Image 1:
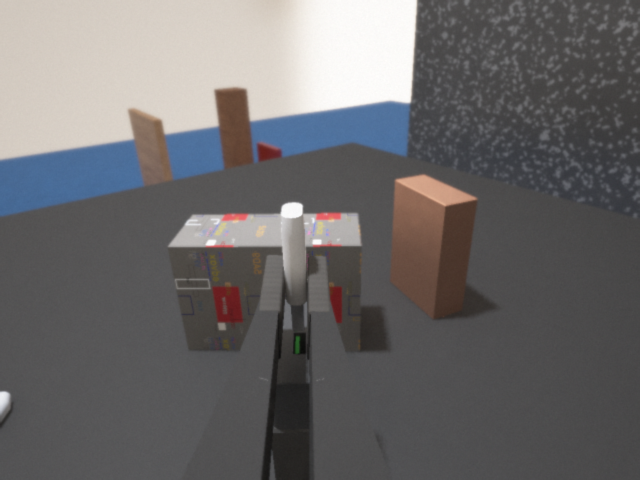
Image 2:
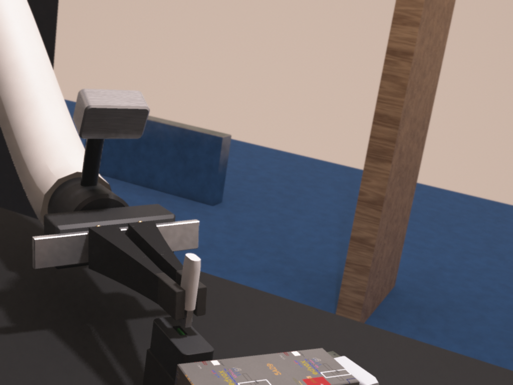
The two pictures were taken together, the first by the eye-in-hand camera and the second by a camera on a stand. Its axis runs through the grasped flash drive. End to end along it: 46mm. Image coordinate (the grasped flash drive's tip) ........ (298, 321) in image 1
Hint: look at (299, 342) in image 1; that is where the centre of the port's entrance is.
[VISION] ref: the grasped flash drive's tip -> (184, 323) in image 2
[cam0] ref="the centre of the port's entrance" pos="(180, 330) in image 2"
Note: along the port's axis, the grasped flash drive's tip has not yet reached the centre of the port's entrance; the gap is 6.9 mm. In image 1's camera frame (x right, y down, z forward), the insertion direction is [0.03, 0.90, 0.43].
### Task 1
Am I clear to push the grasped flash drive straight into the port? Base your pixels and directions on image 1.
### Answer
No. Move the grasped flash drive 4.0 mm nearer to the camera. Then guide it straight in.

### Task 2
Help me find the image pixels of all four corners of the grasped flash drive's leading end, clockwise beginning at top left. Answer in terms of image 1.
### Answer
(293, 312), (304, 312), (304, 331), (292, 331)

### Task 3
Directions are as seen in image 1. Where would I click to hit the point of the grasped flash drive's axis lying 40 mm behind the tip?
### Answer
(293, 226)

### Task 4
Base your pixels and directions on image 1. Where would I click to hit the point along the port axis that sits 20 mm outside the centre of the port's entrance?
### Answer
(296, 298)

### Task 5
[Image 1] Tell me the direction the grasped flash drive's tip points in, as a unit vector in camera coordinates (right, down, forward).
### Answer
[0.03, 0.90, 0.43]

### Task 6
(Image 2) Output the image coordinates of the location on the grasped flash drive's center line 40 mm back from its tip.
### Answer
(191, 265)

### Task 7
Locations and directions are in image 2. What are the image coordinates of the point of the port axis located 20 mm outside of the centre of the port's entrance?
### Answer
(183, 302)

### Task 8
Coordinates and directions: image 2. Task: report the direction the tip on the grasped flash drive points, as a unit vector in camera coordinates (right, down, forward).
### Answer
[-0.15, 0.96, 0.25]

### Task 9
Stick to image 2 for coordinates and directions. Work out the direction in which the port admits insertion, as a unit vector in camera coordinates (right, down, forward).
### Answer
[-0.15, 0.96, 0.25]

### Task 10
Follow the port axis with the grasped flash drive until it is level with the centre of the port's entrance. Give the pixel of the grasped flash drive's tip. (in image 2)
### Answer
(182, 333)

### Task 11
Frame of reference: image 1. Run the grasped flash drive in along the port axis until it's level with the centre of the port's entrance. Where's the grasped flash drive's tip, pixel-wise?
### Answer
(299, 336)
